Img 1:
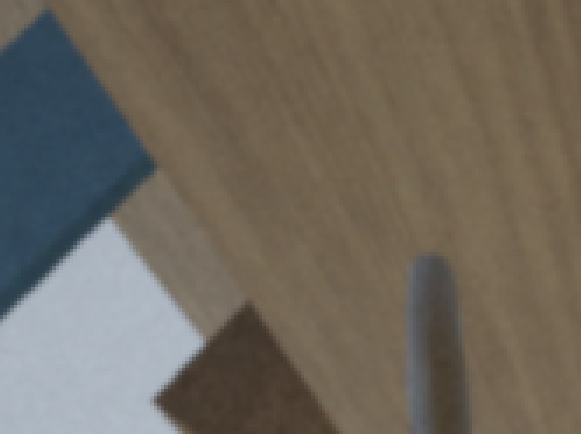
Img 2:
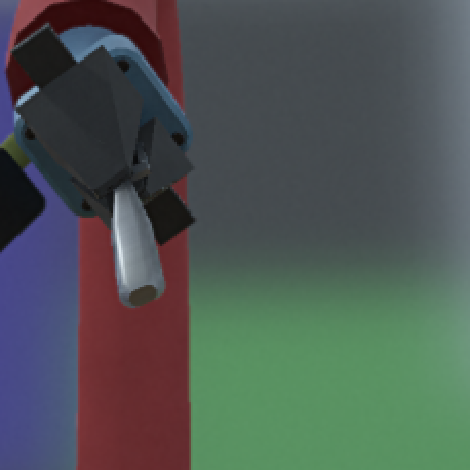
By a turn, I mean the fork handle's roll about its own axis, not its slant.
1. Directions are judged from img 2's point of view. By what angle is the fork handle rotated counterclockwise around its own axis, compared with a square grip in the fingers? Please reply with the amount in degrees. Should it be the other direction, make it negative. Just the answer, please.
-12
